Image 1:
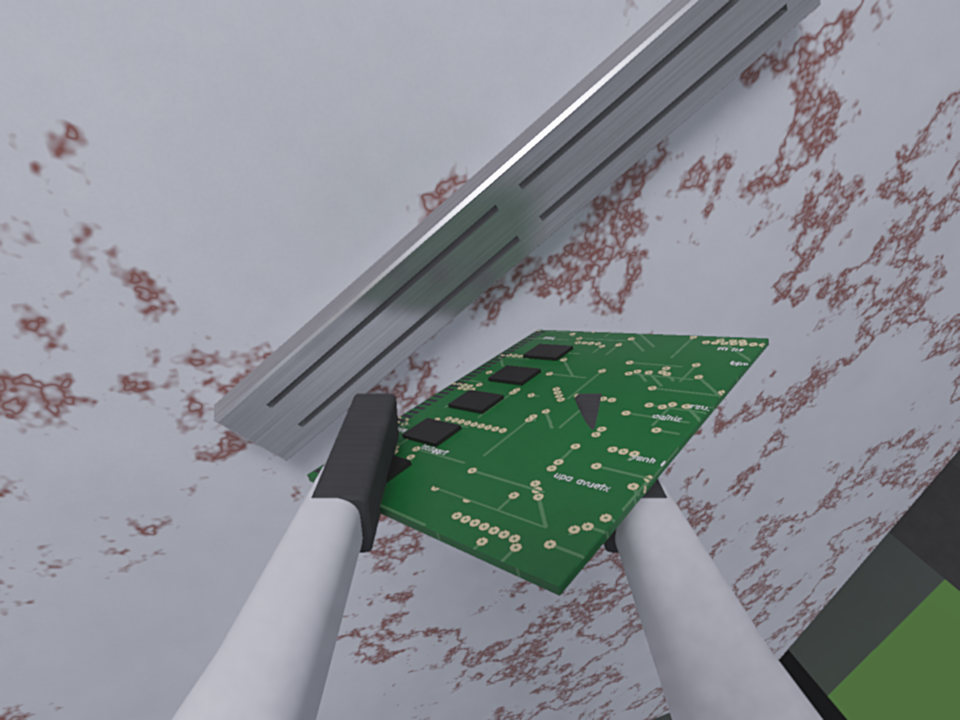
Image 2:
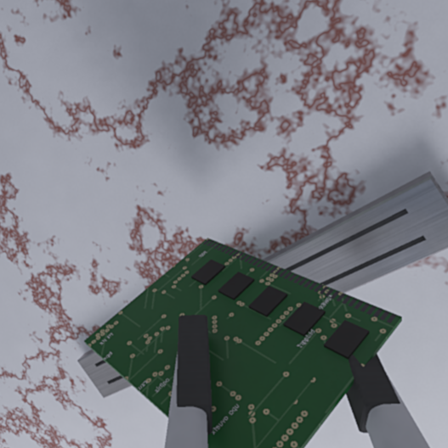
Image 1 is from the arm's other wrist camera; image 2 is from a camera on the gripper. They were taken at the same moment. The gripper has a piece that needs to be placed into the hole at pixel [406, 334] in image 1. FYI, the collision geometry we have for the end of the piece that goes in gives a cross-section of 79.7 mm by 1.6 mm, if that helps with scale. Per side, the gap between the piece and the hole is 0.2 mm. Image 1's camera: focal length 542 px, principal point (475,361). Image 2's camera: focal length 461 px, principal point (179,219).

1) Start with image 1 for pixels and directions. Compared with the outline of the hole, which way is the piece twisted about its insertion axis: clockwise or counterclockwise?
It's twisted clockwise.

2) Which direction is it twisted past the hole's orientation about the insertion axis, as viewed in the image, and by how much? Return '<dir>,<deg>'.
clockwise,32

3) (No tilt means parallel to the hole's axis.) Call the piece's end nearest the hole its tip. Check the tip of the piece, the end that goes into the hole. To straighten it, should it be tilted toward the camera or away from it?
Toward the camera

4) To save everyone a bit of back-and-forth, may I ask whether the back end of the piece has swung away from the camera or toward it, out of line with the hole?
Toward

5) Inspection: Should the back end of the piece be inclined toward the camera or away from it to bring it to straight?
The back end should be inclined 13° away from the camera.

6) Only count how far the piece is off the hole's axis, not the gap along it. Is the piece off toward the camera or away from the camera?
away from the camera

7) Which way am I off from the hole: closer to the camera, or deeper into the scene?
Deeper into the scene.

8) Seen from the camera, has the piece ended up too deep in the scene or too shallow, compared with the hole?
Too deep

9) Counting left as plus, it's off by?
-1.6 mm

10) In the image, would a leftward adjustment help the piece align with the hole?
Yes

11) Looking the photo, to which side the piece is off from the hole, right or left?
Right

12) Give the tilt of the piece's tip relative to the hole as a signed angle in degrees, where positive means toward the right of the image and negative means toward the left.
-32°

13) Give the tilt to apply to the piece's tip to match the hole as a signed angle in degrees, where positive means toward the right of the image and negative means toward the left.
+32°
